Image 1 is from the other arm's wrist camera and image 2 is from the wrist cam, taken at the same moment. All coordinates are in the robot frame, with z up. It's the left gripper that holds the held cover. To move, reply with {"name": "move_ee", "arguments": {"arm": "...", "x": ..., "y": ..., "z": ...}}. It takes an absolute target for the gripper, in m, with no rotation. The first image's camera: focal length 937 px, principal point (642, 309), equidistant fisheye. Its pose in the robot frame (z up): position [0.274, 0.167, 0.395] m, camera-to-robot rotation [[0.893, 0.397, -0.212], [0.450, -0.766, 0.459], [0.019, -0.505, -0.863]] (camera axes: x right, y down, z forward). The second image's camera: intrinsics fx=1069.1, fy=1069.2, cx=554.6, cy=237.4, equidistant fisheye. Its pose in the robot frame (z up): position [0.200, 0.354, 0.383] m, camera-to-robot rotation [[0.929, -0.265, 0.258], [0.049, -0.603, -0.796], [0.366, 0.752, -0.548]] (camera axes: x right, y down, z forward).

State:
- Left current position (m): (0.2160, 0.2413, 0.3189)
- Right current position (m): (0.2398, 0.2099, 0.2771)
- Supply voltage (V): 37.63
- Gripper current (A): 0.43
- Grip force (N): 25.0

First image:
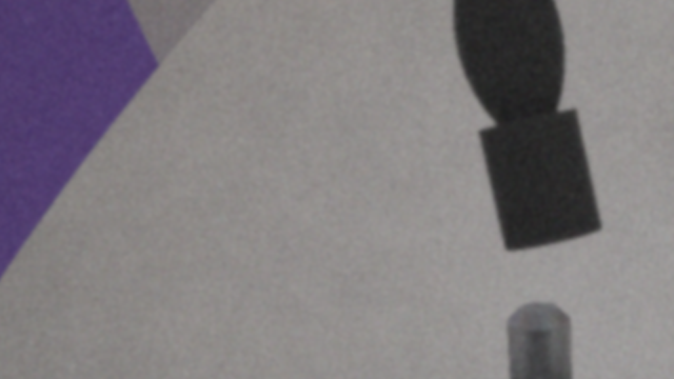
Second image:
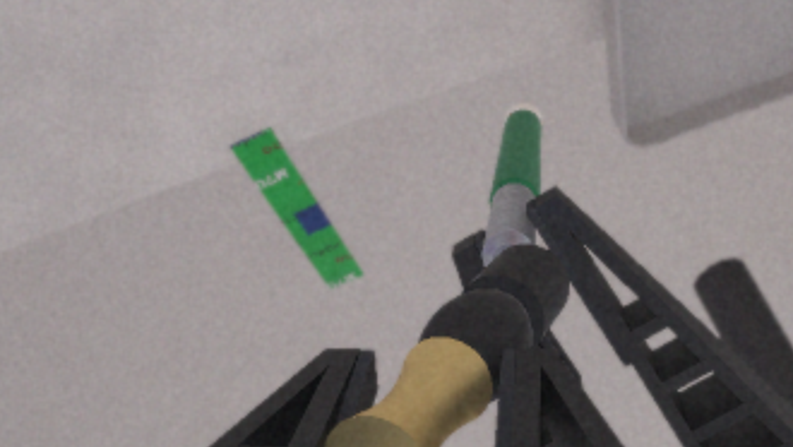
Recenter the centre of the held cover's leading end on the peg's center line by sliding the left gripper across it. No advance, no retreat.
{"name": "move_ee", "arguments": {"arm": "left", "x": 0.2129, "y": 0.2418, "z": 0.3172}}

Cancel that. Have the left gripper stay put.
{"name": "move_ee", "arguments": {"arm": "left", "x": 0.2160, "y": 0.2413, "z": 0.3189}}

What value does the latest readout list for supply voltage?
37.63 V
